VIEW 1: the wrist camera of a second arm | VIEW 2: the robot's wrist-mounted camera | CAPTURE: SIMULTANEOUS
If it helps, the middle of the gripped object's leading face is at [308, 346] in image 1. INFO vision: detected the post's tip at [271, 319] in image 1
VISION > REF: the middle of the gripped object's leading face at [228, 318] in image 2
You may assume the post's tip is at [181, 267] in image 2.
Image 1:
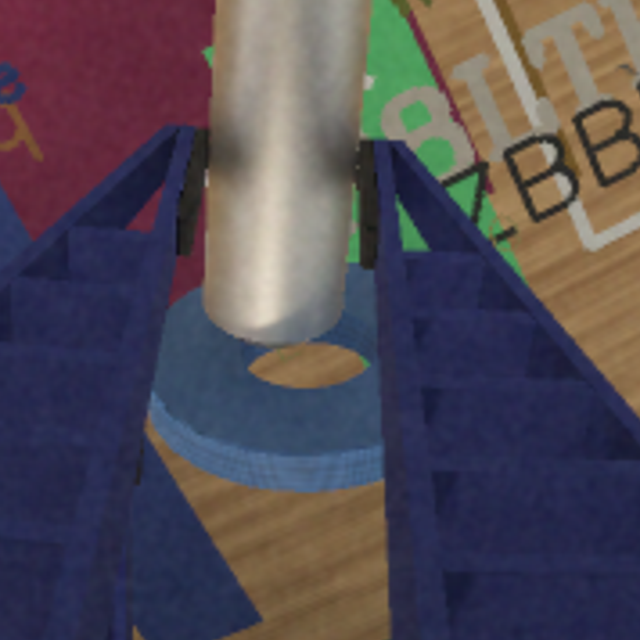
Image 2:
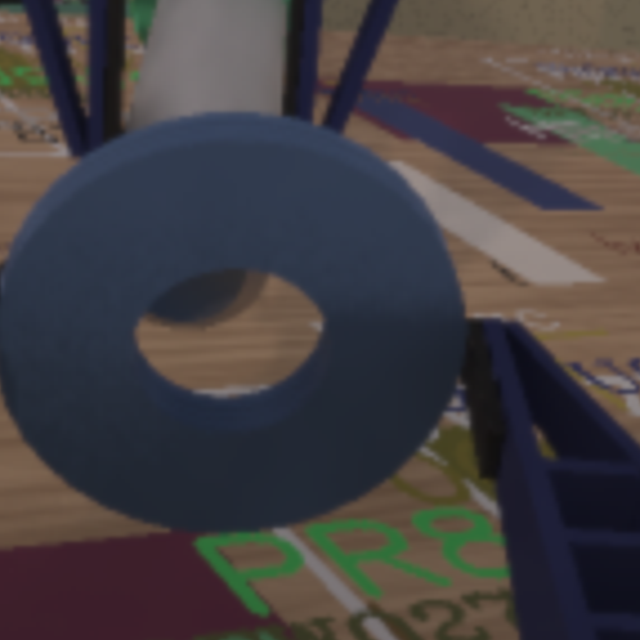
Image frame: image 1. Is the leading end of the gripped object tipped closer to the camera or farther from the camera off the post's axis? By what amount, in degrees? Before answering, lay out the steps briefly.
Leading end at [308, 346]
10 mm back along its center line: [310, 417]
If it were straight, that would be at [301, 417]
The difference has a component of 0.3 px farther from the camera
At about 5.48 px/mm, that's 0.3 / 5.48 = 0.1 mm
Its tail end leans asin(0.1 / 10) = 1° that way, so its leading end points closer to the camera
Answer: 1 deg closer
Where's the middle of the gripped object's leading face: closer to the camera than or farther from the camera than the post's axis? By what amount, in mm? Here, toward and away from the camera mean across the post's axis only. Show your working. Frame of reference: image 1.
Image 1: leading end at [308, 346], post at [271, 319]
Image 2: leading end at [228, 318], post at [181, 267]
Let g be the gap along the axis, d the offset away from image 1's camera, and s the offset to the right in image 1
s ≈ 4.1 mm
In image 1 it looks 2.6 mm out along the axis: 0.83 g - 0.56 d + 0.01 s = 2.6
In image 2 it looks 3.4 mm out along the axis: 0.52 g + 0.85 d - 0.1 s = 3.4
Solving: g = 4.3 mm, d = 1.8 mm
Answer: 1.8 mm farther
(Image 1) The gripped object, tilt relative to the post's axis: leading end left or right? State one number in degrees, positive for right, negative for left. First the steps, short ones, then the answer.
Leading end at [308, 346]
10 mm back along its center line: [310, 417]
If it were straight, that would be at [301, 417]
The difference has a component of 9.0 px right
At about 8.89 px/mm, that's 9.0 / 8.89 = 1.0 mm
Its tail end leans asin(1.0 / 10) = 6° that way, so its leading end points left
Answer: -6
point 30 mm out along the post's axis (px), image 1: [257, 524]
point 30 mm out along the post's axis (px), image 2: [144, 503]
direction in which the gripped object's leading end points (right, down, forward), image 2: [-0.05, -0.48, 0.88]
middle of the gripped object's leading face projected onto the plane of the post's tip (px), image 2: [231, 289]
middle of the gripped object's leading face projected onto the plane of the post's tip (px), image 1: [311, 312]
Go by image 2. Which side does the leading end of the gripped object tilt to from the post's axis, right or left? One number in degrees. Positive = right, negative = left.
-6
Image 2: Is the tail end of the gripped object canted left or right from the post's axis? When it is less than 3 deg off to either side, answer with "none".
right
